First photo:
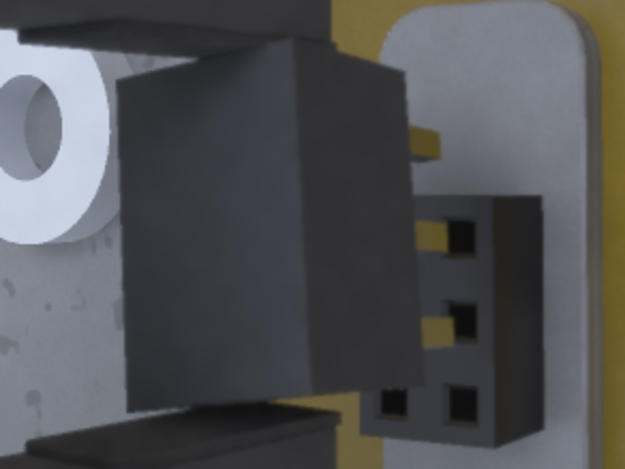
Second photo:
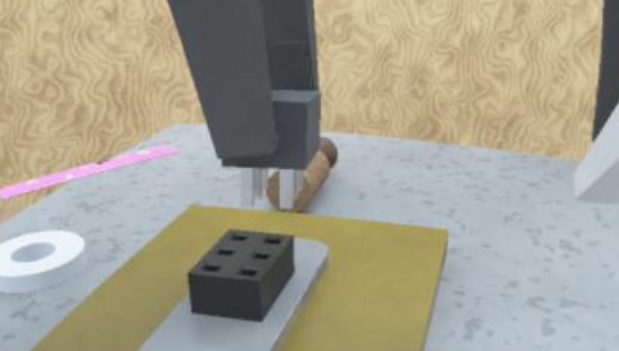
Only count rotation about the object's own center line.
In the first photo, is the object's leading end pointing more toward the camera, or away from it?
Away
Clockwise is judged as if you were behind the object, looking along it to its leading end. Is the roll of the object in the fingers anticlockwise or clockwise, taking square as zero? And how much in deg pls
Anticlockwise, 8.3 deg
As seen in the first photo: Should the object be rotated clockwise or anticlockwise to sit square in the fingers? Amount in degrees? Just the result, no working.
Clockwise, 8.3 deg
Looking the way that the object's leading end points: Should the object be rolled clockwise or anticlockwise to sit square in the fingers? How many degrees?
Clockwise, 8.3 deg
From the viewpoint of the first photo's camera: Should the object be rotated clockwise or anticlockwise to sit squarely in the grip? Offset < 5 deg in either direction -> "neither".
Clockwise
